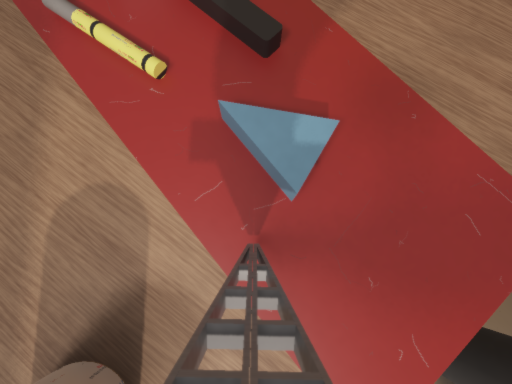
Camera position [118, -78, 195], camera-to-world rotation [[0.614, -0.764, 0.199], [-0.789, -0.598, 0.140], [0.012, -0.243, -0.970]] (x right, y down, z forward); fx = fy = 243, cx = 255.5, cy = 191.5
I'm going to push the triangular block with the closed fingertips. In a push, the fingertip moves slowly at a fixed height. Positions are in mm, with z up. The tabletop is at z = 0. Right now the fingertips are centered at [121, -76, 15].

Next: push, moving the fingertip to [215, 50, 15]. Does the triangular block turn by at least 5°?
No

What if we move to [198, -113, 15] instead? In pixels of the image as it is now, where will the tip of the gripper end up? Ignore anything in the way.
[353, 196]

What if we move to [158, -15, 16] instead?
[220, 160]
